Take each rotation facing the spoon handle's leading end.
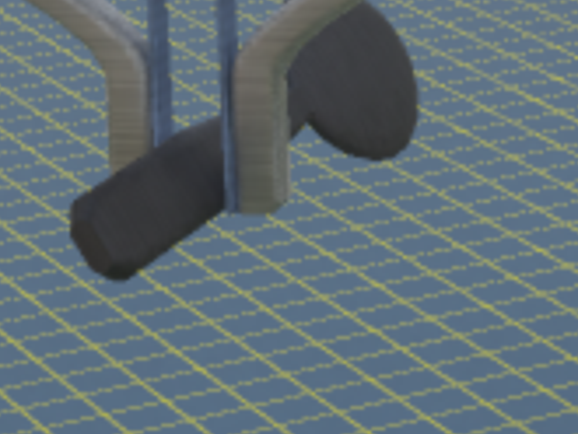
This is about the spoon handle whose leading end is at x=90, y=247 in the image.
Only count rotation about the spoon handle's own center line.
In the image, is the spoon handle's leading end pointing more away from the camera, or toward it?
Toward
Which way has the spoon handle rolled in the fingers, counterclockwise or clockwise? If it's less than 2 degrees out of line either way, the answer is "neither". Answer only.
Counterclockwise
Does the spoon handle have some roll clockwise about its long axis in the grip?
No
